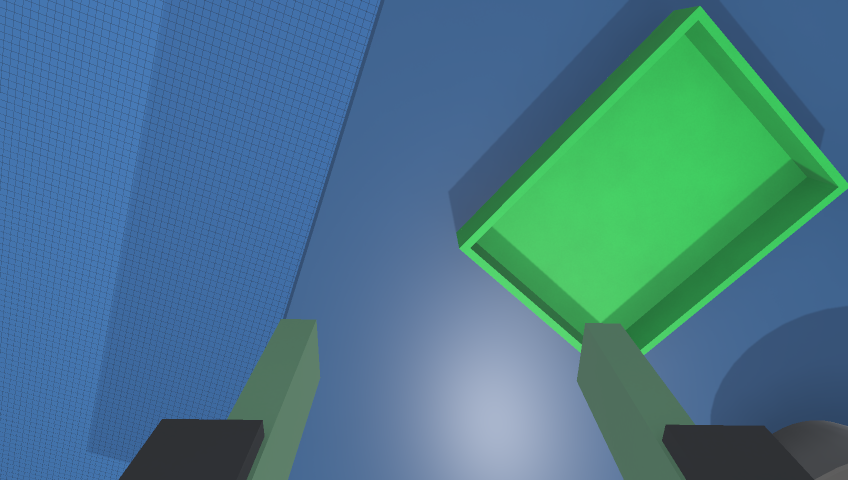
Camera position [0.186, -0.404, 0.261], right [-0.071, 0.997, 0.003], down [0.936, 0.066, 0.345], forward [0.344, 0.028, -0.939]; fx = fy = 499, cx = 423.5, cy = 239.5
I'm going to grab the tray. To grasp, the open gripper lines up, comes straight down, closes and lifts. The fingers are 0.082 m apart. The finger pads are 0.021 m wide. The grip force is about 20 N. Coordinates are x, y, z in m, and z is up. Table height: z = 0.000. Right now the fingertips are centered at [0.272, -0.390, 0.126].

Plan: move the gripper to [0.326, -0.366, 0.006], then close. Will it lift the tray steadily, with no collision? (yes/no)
no

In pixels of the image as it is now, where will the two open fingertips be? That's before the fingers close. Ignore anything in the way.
[401, 317] and [542, 319]
